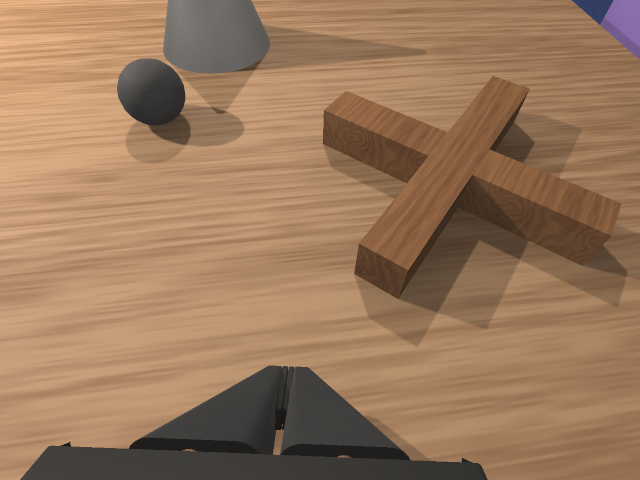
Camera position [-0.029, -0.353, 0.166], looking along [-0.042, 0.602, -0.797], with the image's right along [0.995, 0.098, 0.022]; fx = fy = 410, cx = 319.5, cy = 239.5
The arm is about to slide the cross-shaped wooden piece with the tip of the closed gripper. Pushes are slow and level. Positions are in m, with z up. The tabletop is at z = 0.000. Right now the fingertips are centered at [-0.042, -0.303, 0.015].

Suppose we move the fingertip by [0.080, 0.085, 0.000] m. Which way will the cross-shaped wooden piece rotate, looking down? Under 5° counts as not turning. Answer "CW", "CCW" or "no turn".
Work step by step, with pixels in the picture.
The push goes from [288, 375] to [477, 219].
In the picture, it goes mostly right.
The center of mass is at [452, 169].
The push's line passes below the center of mass.
Pushing right, below the center of mass, turns it counterclockwise.
Answer: CCW

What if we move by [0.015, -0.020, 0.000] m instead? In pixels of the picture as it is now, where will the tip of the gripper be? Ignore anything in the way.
[323, 437]

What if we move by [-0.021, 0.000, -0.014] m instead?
[236, 381]
